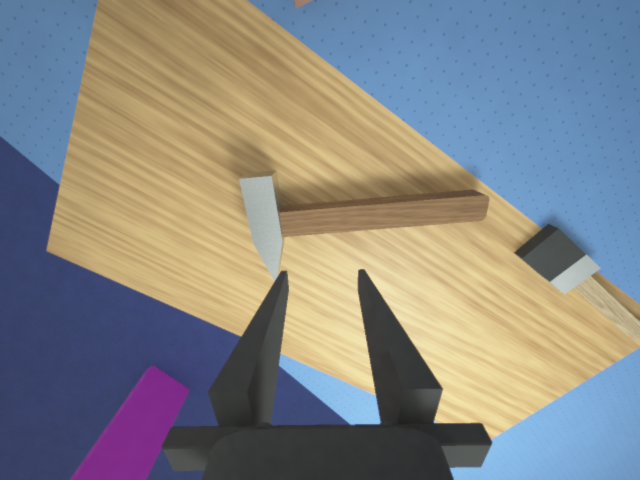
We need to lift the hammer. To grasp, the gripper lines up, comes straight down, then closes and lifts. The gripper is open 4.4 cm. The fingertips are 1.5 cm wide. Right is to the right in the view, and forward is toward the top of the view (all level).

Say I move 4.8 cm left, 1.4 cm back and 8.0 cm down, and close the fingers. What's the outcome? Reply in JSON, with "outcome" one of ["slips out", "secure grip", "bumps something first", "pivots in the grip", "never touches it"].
{"outcome": "secure grip"}

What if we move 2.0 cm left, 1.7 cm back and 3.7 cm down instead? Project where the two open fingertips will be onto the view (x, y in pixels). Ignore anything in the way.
[269, 271] and [325, 270]

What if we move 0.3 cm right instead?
[292, 279] and [362, 278]

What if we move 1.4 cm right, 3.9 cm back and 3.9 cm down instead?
[312, 292] and [365, 291]
